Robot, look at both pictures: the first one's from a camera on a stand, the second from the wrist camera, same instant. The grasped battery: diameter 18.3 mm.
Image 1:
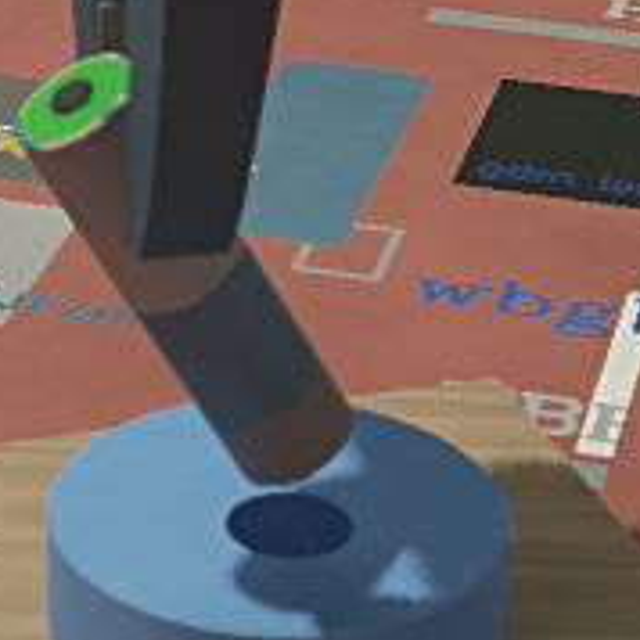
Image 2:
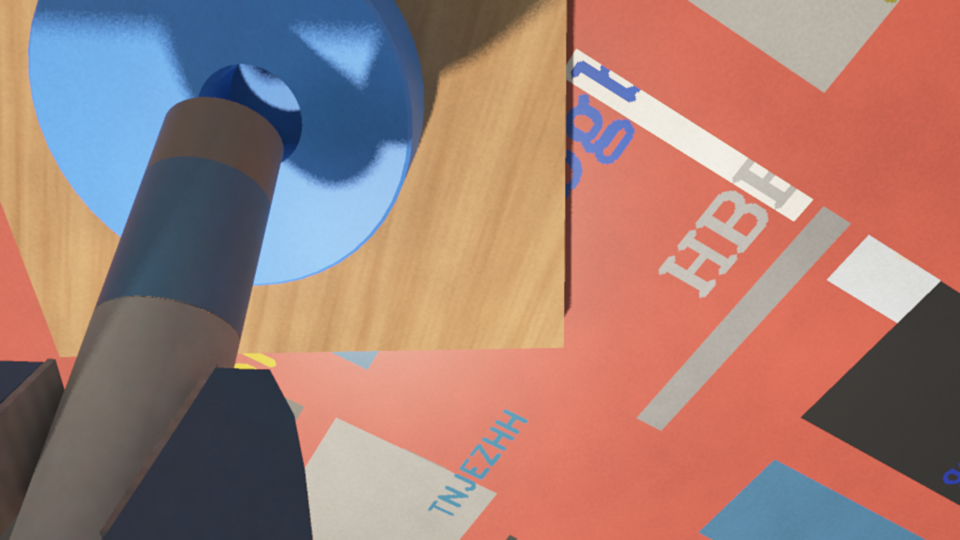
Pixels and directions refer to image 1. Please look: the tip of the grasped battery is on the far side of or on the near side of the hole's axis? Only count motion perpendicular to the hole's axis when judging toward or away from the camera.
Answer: near side

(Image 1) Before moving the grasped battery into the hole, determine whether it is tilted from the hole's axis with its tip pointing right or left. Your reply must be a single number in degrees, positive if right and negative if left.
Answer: 29

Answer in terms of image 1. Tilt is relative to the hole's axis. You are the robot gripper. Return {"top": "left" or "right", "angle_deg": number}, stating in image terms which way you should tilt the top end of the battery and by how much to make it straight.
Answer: {"top": "right", "angle_deg": 29}

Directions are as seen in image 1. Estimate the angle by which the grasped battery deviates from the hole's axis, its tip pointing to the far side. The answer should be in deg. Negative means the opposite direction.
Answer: 12
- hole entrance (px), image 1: (289, 524)
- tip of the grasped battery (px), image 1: (297, 442)
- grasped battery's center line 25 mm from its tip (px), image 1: (216, 318)
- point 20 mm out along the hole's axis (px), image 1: (295, 404)
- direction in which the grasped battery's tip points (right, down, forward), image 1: [0.47, 0.65, 0.60]
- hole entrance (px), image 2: (249, 118)
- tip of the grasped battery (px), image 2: (225, 138)
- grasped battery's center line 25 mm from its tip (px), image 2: (186, 270)
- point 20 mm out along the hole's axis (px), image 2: (205, 150)
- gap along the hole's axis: 14.2 mm
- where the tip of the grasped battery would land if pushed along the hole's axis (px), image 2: (254, 116)
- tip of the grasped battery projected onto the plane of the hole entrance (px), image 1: (293, 527)

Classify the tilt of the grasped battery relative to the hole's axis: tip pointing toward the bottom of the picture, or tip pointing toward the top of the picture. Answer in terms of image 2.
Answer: up

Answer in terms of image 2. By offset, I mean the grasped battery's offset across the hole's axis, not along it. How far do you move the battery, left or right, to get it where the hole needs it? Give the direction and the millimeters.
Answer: 1.0 mm left
